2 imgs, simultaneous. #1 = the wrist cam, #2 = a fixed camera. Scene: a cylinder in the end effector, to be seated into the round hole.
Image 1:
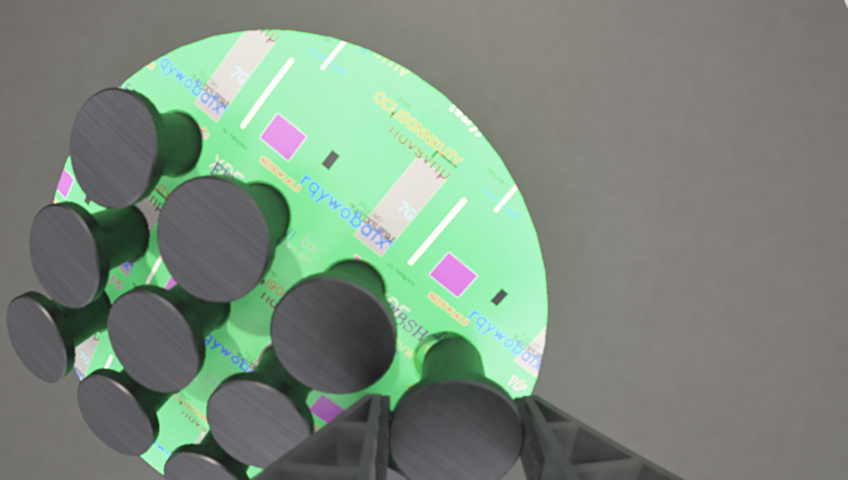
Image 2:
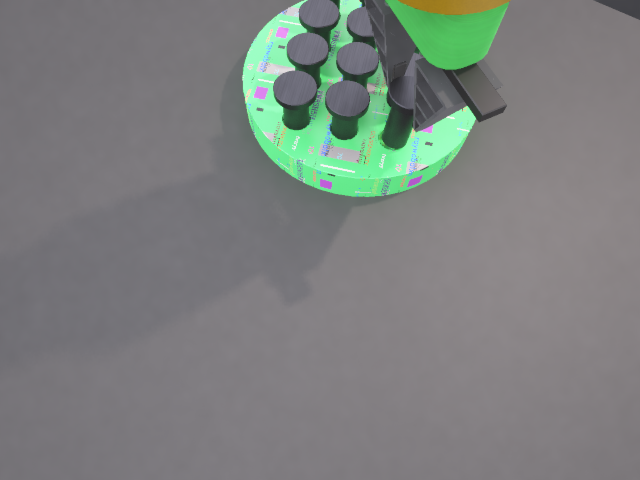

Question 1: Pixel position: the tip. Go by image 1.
(452, 365)

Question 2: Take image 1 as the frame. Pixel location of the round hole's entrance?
(444, 361)

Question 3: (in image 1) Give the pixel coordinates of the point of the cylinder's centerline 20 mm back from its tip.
(454, 397)

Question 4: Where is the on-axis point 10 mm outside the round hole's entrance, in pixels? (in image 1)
(446, 379)

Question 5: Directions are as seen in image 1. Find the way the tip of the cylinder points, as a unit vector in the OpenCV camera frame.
[0.04, -0.11, 0.99]

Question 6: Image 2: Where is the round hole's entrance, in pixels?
(392, 138)

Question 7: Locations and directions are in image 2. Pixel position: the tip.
(394, 138)

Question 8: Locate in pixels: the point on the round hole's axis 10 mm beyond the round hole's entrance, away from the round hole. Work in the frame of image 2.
(395, 128)

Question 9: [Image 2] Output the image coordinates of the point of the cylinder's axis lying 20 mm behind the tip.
(402, 116)

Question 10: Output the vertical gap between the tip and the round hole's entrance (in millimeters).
2.2

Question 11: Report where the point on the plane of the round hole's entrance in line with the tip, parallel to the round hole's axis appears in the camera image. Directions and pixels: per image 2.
(393, 140)

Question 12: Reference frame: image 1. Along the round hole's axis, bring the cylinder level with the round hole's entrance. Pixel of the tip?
(452, 362)

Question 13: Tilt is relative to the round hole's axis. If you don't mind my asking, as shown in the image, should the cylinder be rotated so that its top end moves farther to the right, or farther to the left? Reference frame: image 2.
Its top end should move 3° farther to the left.

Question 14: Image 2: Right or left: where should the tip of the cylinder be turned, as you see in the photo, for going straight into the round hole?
right

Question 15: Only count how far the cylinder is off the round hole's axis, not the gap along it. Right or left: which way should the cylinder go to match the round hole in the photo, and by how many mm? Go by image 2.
Left, 1.2 mm

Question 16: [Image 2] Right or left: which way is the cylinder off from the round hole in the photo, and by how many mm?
Right, 1.2 mm

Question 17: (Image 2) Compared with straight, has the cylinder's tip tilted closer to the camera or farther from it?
Closer to the camera.

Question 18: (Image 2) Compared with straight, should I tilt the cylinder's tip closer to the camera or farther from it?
Farther from the camera.

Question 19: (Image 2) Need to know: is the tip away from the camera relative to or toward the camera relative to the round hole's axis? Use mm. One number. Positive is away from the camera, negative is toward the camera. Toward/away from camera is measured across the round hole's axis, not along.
-1.7

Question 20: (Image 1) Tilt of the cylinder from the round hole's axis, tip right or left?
right

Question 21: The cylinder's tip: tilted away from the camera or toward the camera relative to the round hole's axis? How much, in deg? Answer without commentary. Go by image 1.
7 deg away

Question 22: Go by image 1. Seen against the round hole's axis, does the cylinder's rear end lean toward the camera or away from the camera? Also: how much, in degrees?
7 deg toward
